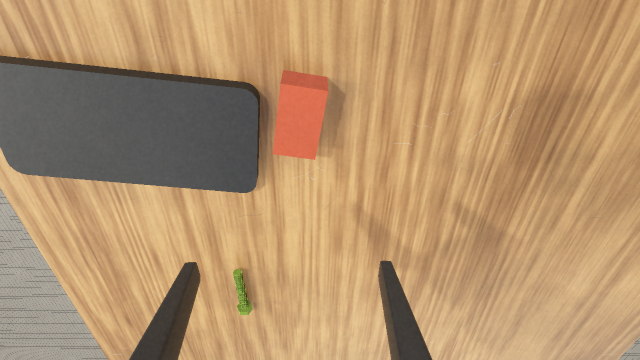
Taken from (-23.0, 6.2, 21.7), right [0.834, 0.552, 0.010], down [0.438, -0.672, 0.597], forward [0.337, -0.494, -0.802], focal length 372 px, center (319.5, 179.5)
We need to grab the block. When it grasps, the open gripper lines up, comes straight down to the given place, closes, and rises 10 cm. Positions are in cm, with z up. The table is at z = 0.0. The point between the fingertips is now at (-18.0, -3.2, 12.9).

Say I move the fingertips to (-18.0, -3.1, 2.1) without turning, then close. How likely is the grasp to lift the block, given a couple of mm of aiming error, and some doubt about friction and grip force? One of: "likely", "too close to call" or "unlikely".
too close to call

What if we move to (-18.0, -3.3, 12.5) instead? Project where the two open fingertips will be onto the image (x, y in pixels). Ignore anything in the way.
(199, 263) and (375, 262)
